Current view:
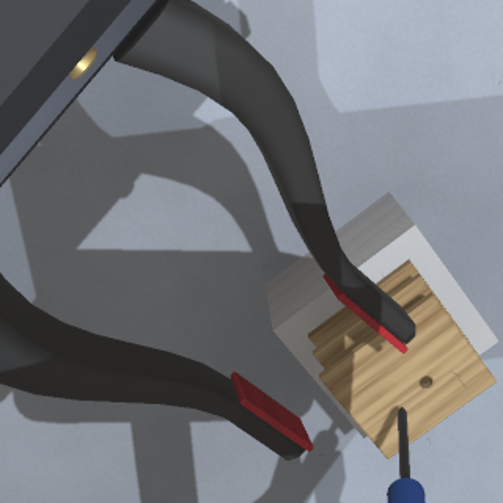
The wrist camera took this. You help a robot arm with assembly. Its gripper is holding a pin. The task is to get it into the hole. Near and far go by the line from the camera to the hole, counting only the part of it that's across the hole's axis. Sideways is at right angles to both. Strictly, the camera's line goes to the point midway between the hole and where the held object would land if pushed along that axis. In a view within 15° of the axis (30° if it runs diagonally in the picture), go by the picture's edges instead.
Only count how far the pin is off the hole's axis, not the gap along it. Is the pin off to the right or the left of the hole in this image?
The left

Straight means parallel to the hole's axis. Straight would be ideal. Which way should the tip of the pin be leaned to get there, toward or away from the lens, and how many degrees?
Toward the lens, 4°

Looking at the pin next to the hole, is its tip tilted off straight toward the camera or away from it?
Its tip is tilted off away from the camera.

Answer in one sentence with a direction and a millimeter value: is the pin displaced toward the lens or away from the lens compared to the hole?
It is displaced 1 mm away from the lens.

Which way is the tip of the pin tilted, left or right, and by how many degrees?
Right, 9 degrees

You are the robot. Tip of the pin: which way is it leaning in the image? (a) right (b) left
a
